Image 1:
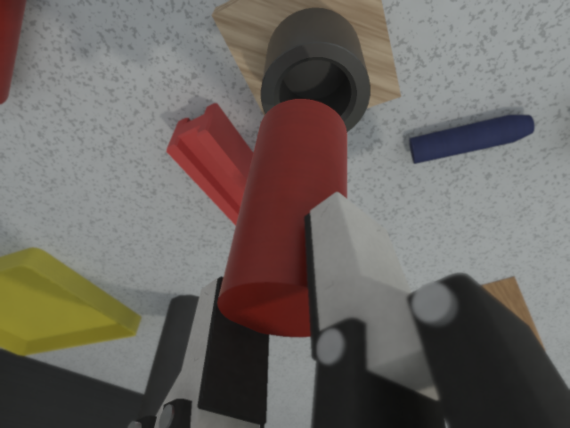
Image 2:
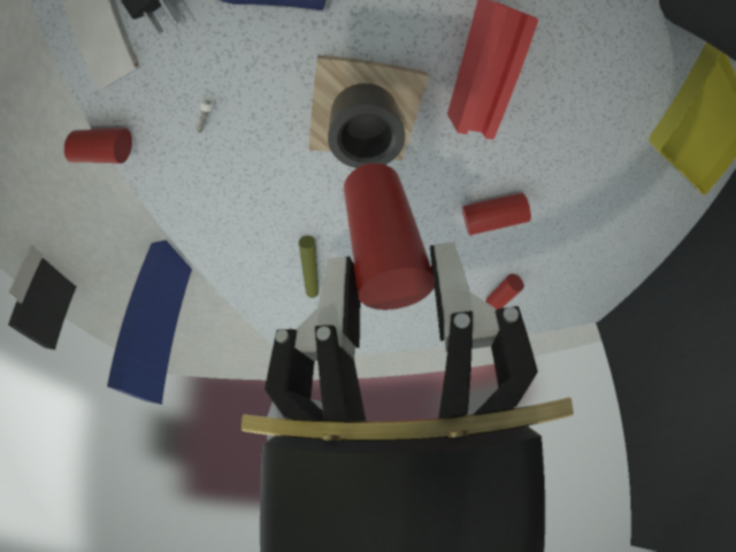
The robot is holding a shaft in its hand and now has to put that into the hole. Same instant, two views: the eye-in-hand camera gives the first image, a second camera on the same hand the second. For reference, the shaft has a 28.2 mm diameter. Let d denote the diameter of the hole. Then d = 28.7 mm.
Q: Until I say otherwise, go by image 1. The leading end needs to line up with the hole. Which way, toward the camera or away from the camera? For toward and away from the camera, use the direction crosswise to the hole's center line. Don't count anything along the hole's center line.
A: away
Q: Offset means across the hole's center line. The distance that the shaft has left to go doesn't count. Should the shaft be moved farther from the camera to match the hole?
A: Yes
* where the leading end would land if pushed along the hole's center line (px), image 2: (369, 149)
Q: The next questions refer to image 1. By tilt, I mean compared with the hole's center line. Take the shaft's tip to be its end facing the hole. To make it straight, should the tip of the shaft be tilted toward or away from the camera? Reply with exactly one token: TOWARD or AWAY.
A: AWAY
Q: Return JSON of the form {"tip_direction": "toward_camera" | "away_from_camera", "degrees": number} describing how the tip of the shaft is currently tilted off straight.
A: {"tip_direction": "toward_camera", "degrees": 4}
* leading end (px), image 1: (302, 137)
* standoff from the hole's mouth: 33.9 mm
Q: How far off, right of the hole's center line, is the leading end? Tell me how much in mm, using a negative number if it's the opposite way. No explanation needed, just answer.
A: -4.7
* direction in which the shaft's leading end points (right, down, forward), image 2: [-0.14, -0.82, 0.56]
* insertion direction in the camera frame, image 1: [0.04, -0.73, 0.68]
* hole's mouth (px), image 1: (315, 98)
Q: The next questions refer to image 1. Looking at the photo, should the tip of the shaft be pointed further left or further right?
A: It should be pointed further left.
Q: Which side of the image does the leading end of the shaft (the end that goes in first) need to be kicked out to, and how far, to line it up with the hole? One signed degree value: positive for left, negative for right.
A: 4°
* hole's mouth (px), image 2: (366, 139)
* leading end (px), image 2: (372, 186)
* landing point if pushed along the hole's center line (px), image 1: (302, 85)
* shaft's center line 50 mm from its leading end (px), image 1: (286, 275)
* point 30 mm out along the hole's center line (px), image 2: (369, 170)
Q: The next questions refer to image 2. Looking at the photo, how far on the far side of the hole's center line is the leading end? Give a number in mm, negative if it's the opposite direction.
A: 7.2
